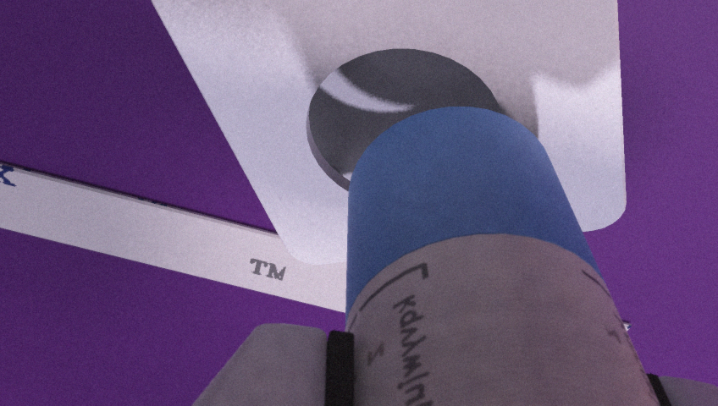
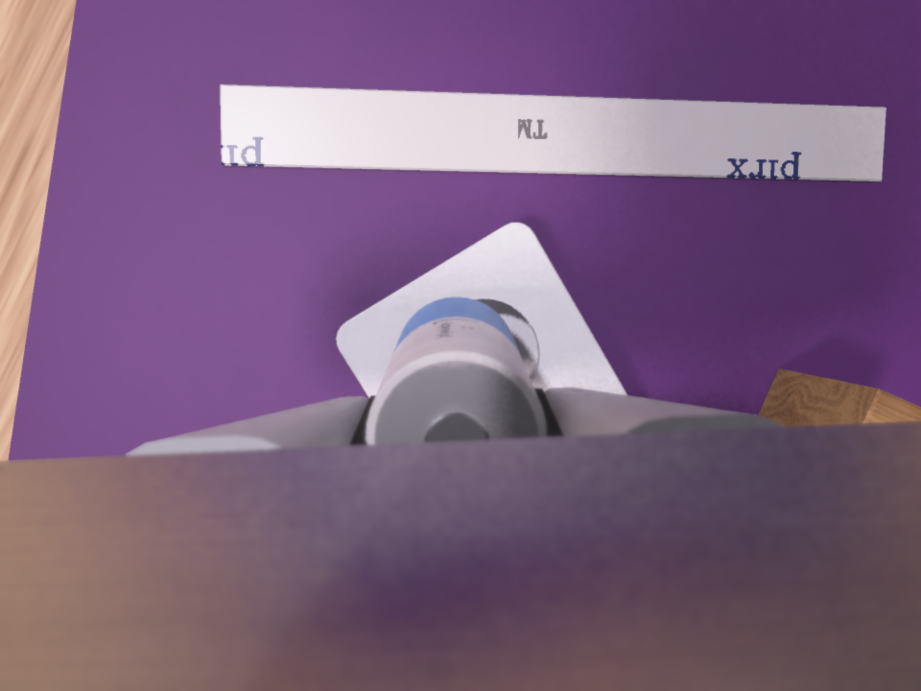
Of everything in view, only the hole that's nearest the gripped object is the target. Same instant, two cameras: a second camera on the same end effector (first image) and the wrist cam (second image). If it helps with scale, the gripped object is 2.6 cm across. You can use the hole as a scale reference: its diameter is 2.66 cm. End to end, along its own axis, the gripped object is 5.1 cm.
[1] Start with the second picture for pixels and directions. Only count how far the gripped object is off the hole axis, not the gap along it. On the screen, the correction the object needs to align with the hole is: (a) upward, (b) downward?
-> (b) downward
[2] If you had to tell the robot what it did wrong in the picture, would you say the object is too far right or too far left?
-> I'd say it's too far left.
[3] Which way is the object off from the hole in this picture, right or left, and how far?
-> Left, 7 mm
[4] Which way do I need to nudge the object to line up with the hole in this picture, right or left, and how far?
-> Right, 7 mm
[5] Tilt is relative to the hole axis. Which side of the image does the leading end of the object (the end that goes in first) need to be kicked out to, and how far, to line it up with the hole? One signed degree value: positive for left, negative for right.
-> 4°
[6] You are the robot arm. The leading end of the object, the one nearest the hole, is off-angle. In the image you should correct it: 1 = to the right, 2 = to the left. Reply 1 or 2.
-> 2
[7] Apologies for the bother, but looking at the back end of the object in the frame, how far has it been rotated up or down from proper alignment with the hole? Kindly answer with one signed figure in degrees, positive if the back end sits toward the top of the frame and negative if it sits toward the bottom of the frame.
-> -8°
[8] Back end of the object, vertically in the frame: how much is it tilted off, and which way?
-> 8°, down
